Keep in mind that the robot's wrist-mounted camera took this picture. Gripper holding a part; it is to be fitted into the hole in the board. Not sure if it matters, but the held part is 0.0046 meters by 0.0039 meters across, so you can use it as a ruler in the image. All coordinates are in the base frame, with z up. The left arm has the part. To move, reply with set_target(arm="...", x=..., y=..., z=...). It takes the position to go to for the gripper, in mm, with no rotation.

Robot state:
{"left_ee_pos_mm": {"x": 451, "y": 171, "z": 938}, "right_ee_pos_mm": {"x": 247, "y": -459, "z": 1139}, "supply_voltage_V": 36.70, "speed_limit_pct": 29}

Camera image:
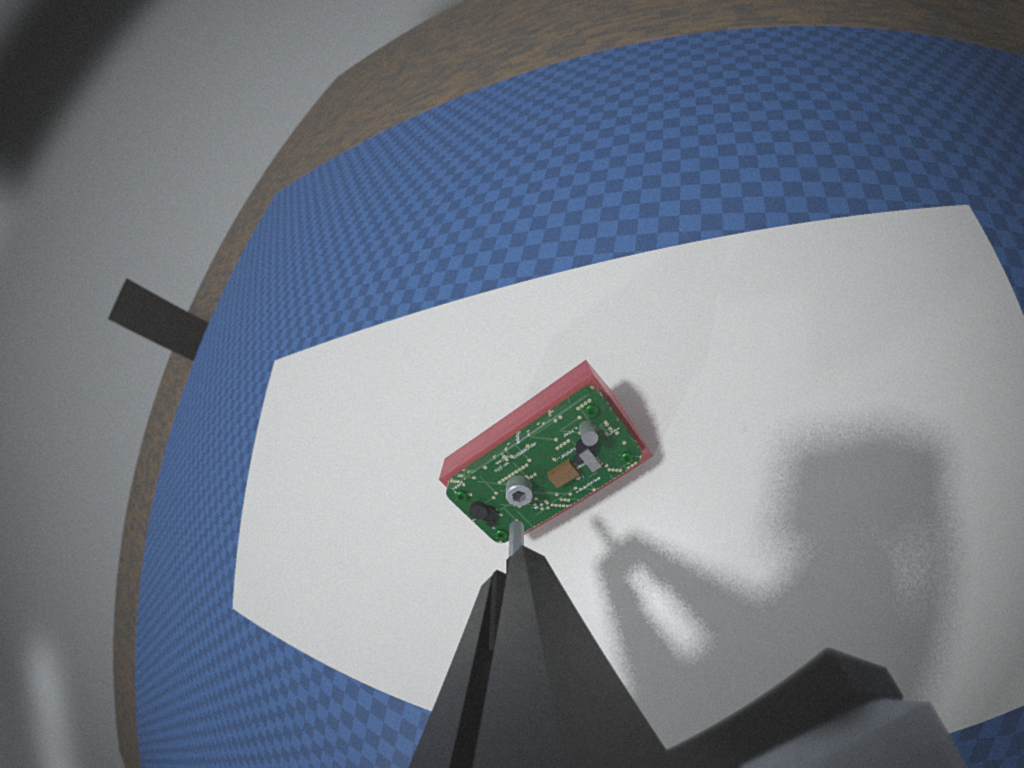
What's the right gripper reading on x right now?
247
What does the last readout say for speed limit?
29%
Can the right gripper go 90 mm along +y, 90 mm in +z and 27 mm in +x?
set_target(arm="right", x=274, y=-369, z=1229)
